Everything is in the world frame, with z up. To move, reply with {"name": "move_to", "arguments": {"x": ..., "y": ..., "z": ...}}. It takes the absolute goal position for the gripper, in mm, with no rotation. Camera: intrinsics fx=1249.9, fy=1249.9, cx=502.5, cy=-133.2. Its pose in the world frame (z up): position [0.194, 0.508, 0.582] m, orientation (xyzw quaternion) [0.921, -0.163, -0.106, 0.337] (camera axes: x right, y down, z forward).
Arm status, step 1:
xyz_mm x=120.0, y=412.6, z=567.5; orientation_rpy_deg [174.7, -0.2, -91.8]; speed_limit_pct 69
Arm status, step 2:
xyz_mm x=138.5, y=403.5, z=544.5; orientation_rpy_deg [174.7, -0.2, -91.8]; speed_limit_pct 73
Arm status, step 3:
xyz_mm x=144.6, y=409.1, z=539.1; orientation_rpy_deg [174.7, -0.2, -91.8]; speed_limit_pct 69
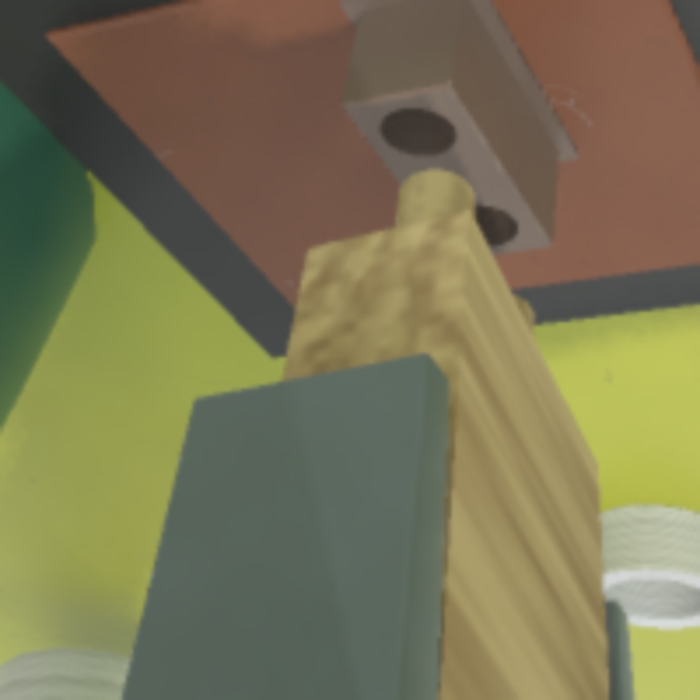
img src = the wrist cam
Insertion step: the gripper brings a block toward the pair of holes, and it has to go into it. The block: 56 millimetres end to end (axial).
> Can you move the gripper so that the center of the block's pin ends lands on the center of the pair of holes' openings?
{"name": "move_to", "arguments": {"x": 140.1, "y": 406.7, "z": 527.4}}

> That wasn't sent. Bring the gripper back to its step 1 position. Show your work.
Now at x=144.6, y=409.1, z=539.1
Move by x=-24.6, y=3.5, z=28.4
x: 144.6 - 24.6 = 120.0
y: 409.1 + 3.5 = 412.6
z: 539.1 + 28.4 = 567.5
So: {"name": "move_to", "arguments": {"x": 120.0, "y": 412.6, "z": 567.5}}

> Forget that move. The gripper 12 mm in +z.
{"name": "move_to", "arguments": {"x": 144.6, "y": 409.1, "z": 551.1}}
